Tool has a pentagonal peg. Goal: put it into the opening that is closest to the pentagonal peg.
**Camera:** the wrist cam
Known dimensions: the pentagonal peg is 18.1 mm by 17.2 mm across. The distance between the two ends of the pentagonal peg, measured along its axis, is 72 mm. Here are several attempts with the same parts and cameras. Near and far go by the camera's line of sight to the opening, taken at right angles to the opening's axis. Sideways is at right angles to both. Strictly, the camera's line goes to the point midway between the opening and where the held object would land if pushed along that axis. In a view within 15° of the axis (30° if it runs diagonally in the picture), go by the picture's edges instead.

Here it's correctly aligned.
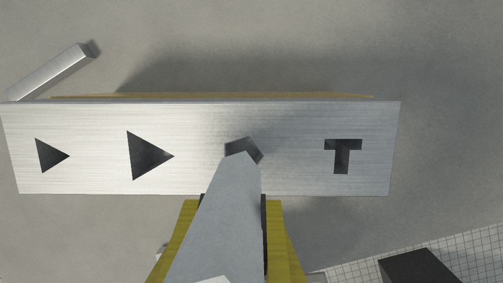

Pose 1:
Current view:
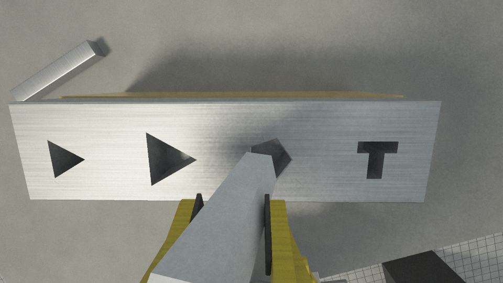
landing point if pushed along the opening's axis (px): [257, 160]
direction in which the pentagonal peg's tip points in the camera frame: [0.20, -0.23, 0.95]
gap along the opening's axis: 13.2 mm

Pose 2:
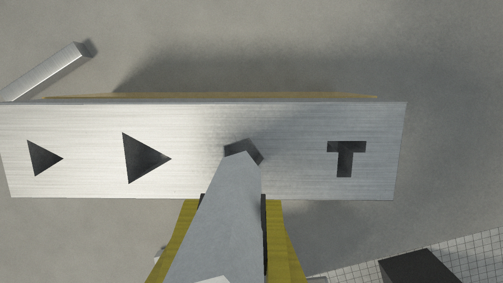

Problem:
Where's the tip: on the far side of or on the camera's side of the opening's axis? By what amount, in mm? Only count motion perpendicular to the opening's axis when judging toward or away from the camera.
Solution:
0.0 mm

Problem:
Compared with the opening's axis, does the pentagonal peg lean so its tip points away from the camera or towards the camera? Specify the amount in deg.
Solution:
0°
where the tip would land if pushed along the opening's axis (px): [242, 159]
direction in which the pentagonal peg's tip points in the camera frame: [0.03, -0.23, 0.97]
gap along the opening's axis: 16.1 mm

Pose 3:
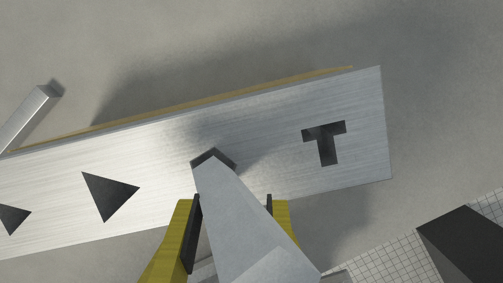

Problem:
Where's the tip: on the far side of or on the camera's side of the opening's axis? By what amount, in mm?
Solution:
far side, 0.6 mm

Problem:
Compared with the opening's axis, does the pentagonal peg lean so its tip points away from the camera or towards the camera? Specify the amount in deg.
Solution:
away, 13°
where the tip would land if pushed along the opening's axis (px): [213, 172]
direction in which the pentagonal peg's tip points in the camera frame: [-0.29, -0.15, 0.94]
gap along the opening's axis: 4.7 mm

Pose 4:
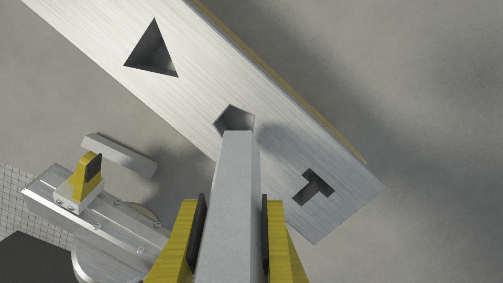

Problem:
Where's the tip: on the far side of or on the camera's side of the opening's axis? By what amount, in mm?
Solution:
far side, 0.7 mm

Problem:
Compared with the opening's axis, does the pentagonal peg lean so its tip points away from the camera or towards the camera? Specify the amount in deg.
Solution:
towards, 12°
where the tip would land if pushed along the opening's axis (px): [244, 133]
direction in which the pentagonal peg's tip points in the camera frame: [0.01, -0.55, 0.83]
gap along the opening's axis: 20.1 mm

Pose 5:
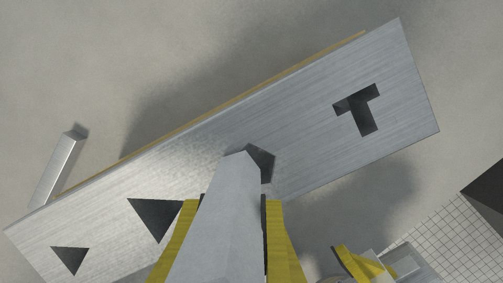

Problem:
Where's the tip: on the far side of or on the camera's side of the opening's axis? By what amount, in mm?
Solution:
far side, 1.1 mm

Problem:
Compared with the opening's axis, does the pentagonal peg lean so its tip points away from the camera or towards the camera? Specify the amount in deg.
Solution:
0°
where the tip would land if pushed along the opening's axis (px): [239, 168]
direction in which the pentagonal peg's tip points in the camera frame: [0.02, -0.24, 0.97]
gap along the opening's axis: 1.7 mm

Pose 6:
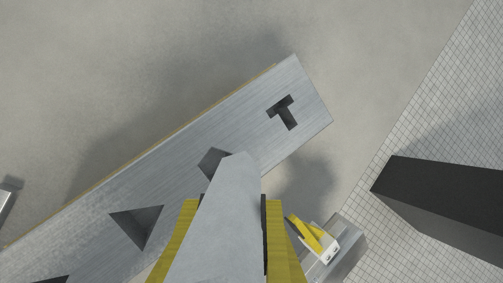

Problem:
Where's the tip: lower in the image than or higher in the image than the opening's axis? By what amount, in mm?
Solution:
higher, 3.6 mm

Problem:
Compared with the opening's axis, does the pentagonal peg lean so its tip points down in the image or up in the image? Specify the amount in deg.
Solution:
up, 10°
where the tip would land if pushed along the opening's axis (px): [225, 159]
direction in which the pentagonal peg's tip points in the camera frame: [0.03, -0.23, 0.97]

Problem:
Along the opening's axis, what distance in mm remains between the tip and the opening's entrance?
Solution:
Hard to tell from nearly end-on: about 25 to 41 mm. A look from the side would help.

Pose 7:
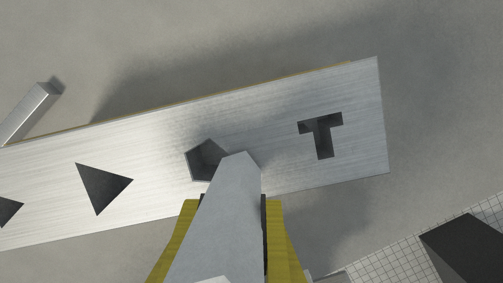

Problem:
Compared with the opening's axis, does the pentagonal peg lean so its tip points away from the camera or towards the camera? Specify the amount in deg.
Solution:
0°
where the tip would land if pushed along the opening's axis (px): [239, 168]
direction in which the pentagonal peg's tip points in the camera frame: [0.03, -0.23, 0.97]
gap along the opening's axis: 1.9 mm
